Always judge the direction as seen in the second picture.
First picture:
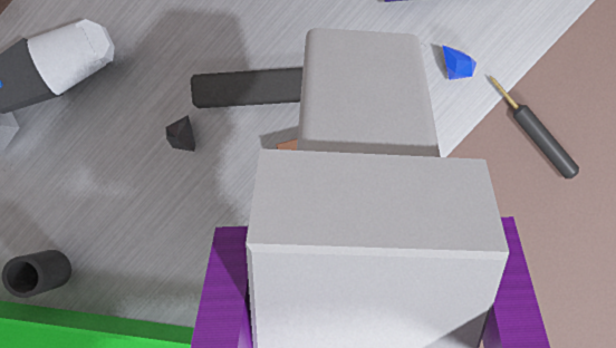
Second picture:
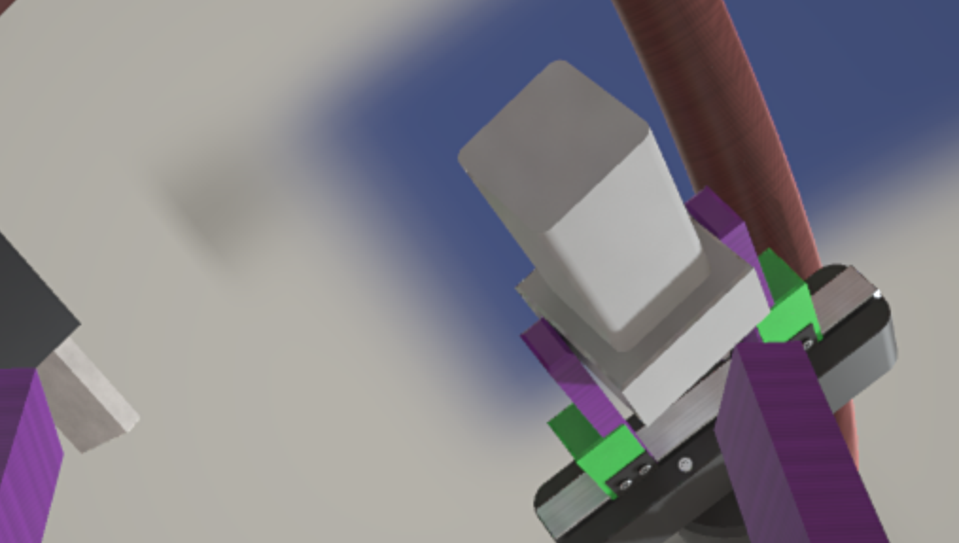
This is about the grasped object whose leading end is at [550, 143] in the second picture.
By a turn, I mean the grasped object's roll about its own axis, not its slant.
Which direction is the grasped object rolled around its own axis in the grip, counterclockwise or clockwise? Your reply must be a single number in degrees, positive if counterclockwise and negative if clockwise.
+5.6
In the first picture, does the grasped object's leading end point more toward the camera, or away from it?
away
